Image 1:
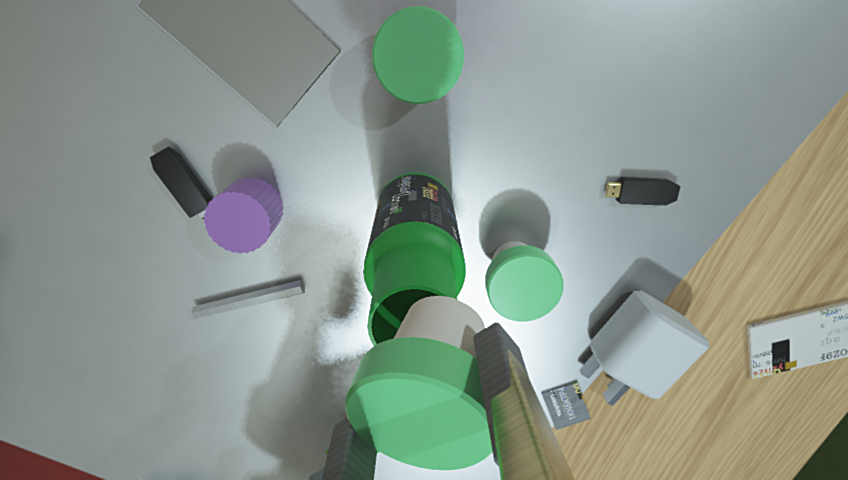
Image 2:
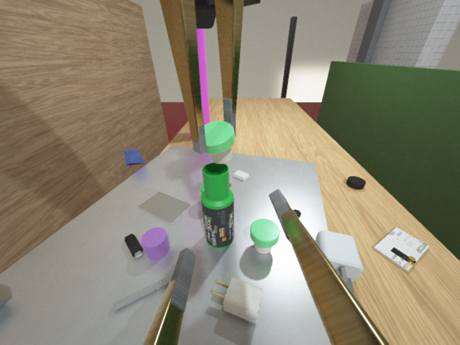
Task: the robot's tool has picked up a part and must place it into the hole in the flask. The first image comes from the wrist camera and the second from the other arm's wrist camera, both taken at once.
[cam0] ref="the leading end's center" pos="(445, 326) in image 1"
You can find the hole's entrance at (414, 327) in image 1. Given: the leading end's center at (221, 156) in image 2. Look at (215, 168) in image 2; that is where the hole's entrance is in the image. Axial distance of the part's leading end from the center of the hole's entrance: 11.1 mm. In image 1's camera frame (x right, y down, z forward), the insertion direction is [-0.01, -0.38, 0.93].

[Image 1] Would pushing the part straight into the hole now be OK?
Not yet. Tilt the part's rear end 15 degrees right and 14 degrees closer to the camera, pivoting on its leading end. Move the part 10 mm left and 7 mm farther from the camera. Then push it straight in.
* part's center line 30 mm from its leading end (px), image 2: (215, 136)
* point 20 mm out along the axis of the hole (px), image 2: (214, 153)
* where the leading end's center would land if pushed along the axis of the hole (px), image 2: (222, 164)
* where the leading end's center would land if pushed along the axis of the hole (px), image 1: (443, 307)
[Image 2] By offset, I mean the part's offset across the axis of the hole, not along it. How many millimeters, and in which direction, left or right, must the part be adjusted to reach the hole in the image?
8 mm, left
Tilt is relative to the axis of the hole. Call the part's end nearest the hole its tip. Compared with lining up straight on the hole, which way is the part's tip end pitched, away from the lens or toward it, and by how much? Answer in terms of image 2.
Away from the lens, 17°
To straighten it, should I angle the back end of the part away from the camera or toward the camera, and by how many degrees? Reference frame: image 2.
Away from the camera, 17 degrees
